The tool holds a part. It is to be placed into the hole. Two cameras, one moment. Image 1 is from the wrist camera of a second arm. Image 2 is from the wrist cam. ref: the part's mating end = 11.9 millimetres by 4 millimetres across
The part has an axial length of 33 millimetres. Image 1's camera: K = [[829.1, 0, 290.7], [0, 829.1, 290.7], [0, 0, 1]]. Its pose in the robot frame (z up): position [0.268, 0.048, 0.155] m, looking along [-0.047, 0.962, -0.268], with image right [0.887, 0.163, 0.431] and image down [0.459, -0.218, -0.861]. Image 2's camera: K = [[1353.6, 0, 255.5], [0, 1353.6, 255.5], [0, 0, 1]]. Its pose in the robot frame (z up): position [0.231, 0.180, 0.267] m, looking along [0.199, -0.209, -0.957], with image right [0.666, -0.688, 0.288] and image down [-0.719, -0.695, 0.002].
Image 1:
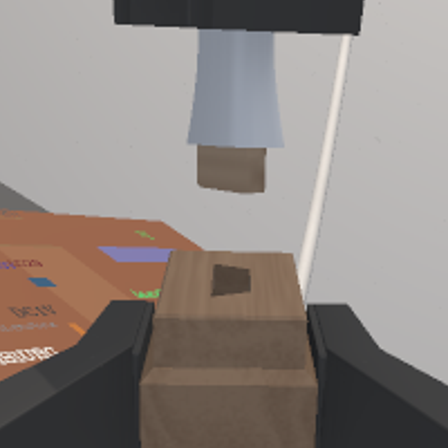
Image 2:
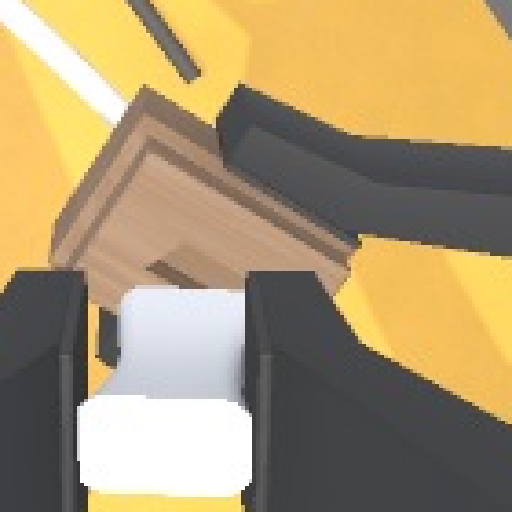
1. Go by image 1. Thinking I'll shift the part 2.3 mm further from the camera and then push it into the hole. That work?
Not yet. That move goes the wrong way. Swing the part's rear end 8° nearer to the camera, pivoting on its tip. Twist it 32° clockwise, as seen from its rear end. Shift the part 2.3 mm nearer to the camera. Then push it straight in.
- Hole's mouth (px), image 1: (231, 279)
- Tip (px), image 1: (234, 190)
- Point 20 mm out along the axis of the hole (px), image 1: (234, 124)
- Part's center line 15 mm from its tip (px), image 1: (235, 69)
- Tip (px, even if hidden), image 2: (195, 309)
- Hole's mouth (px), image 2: (208, 280)
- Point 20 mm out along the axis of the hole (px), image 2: (220, 357)
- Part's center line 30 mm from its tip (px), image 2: (166, 431)
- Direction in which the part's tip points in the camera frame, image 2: [0.03, -0.29, 0.96]
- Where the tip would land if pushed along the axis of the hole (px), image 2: (191, 269)
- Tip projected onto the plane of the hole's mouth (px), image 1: (232, 274)
